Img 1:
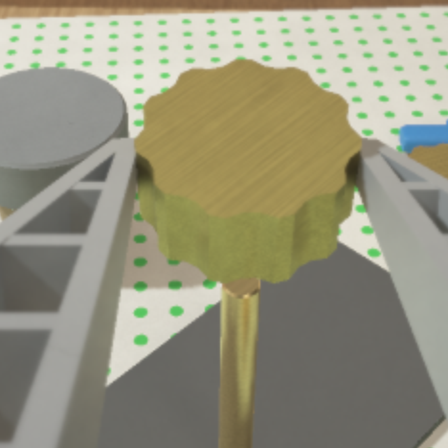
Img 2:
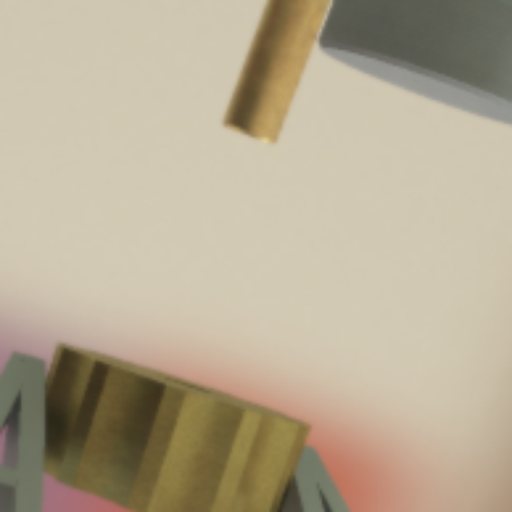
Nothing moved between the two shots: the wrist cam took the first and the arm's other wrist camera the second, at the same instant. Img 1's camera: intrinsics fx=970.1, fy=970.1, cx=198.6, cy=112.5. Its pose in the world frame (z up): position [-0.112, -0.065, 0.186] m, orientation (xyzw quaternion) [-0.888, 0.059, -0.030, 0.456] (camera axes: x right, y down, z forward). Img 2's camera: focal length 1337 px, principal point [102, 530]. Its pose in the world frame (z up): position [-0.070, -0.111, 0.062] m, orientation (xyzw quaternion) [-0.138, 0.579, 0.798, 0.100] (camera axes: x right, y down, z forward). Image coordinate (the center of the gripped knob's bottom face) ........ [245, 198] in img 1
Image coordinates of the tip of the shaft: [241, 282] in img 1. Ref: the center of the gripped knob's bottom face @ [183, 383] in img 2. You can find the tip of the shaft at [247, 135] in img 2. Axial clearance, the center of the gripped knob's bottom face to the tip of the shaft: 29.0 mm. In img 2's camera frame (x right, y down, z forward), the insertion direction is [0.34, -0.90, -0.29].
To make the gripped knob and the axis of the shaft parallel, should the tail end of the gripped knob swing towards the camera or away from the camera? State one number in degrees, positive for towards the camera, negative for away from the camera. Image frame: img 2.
-8
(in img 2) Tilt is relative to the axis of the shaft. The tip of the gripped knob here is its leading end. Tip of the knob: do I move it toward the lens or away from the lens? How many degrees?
Toward the lens, 8°
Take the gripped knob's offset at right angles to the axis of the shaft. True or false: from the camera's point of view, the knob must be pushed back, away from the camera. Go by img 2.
True
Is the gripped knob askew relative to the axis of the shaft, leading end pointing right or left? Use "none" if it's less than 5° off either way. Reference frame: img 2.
none
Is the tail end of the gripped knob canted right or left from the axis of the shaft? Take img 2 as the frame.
right
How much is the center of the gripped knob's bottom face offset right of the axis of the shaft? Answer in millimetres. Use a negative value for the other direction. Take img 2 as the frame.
3
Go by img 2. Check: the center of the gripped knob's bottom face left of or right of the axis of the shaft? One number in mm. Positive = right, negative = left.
3
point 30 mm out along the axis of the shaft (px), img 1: [246, 149]
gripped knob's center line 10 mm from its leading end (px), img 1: [246, 153]
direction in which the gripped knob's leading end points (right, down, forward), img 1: [0.01, 0.72, 0.69]
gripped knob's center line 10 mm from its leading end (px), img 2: [157, 463]
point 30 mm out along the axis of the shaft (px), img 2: [160, 368]
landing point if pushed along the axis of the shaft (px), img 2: [274, 144]
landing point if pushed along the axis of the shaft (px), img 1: [240, 329]
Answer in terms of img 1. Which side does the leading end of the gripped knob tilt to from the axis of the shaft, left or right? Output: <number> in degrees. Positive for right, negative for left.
0
